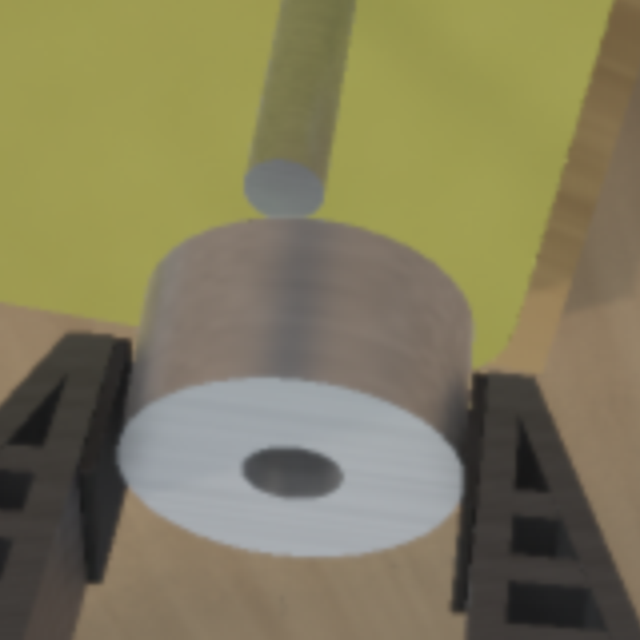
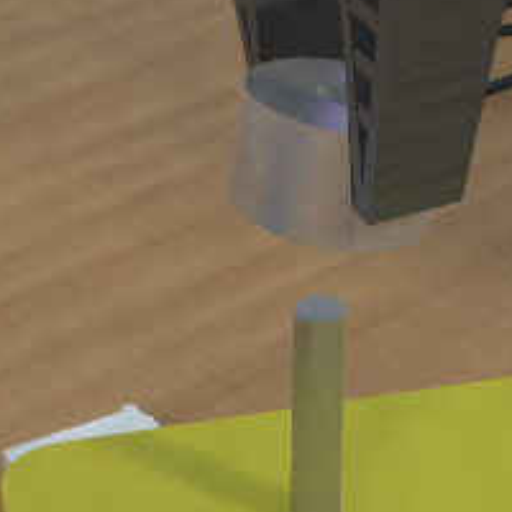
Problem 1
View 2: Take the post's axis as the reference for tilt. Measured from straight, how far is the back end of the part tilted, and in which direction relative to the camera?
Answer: 5°, away from the camera
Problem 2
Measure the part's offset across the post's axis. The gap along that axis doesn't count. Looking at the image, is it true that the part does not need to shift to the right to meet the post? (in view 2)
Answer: Yes
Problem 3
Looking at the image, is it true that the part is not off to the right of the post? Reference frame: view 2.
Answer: No
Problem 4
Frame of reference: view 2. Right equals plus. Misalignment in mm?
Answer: 1 mm
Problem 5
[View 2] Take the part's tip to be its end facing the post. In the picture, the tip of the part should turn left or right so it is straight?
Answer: right
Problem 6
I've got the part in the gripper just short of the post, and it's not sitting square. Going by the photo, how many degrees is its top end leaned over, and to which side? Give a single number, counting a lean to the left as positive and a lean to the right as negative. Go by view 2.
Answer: -9°
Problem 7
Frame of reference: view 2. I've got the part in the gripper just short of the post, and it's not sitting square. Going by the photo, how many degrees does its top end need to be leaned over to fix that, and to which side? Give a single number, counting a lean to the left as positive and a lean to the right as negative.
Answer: 9°
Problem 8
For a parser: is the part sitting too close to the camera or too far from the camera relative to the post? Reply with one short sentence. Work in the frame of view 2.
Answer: It is too far from the camera.
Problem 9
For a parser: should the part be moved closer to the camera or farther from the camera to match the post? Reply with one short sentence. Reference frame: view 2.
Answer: It should be moved closer to the camera.
